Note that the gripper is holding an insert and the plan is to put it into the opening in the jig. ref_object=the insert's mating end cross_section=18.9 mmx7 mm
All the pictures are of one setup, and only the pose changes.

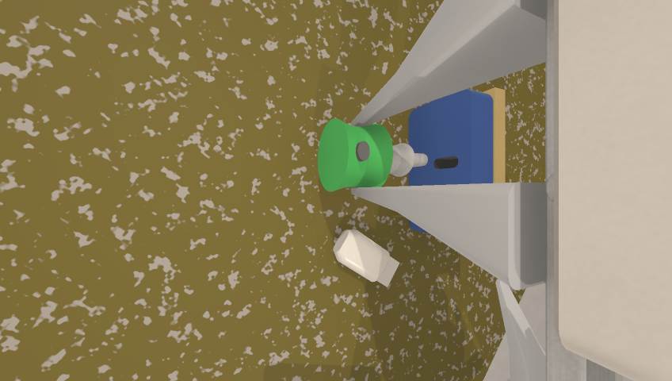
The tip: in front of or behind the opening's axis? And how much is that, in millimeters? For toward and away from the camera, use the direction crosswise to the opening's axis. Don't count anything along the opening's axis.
0.0 mm

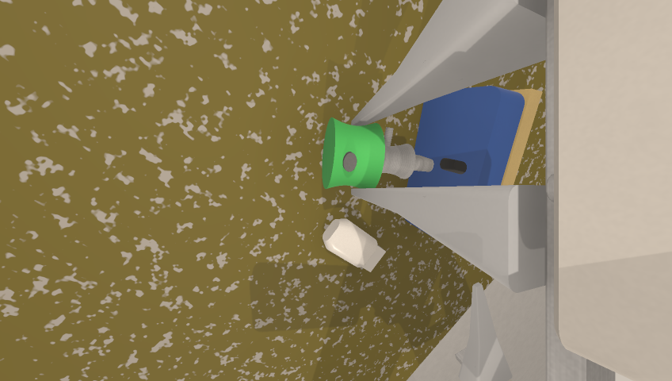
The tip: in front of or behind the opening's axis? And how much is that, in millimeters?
2.3 mm behind
